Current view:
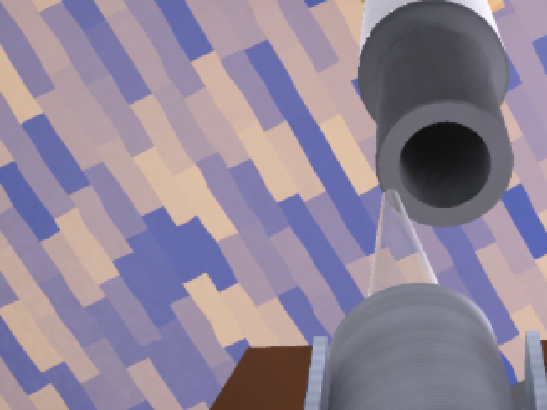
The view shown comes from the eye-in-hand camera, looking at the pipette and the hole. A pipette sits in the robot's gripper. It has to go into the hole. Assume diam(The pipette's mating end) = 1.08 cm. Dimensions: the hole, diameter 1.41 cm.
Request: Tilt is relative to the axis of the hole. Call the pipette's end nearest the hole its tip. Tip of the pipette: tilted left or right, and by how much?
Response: Left by 3°

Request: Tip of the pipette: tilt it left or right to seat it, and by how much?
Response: Right by 3°

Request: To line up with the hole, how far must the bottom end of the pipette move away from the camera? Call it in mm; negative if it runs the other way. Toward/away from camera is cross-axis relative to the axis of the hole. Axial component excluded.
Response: 2.1

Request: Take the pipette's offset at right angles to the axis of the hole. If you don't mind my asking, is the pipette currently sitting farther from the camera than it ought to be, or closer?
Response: closer
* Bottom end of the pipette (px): [390, 196]
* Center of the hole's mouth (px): [445, 165]
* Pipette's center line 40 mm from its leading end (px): [414, 369]
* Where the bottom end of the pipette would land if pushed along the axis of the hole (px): [390, 156]
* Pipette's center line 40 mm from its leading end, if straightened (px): [390, 370]
